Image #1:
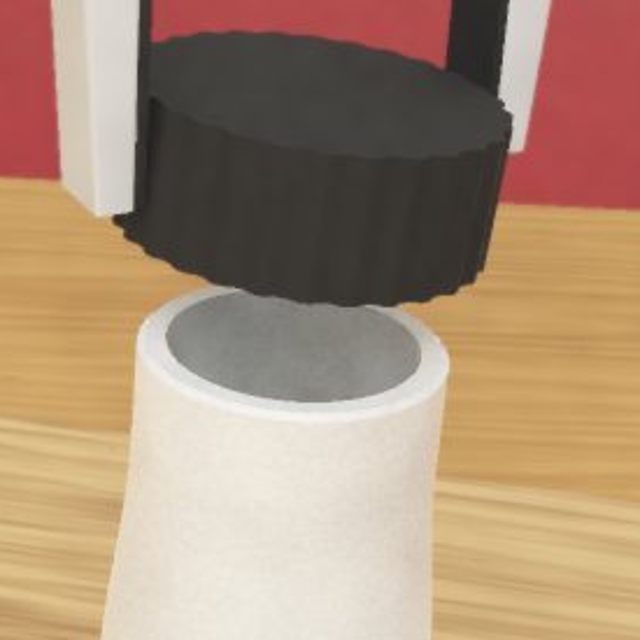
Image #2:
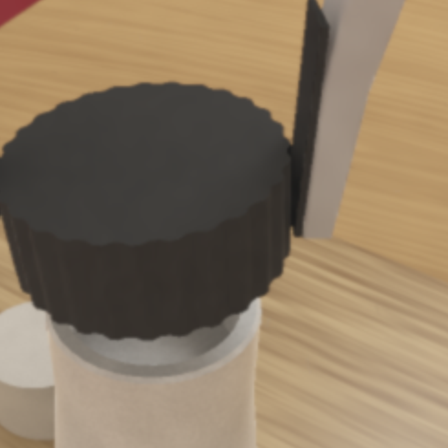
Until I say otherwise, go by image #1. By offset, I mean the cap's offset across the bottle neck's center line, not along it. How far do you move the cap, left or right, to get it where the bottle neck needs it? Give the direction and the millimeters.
0.8 mm right
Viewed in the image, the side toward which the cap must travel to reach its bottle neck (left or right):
Right
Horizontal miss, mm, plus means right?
-0.8 mm
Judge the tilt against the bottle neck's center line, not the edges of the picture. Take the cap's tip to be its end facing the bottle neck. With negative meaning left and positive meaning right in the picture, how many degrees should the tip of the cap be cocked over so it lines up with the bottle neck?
4°
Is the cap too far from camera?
Yes
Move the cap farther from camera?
No
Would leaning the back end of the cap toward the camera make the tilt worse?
No
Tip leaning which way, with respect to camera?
Toward the camera.
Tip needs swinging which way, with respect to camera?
Away from the camera.
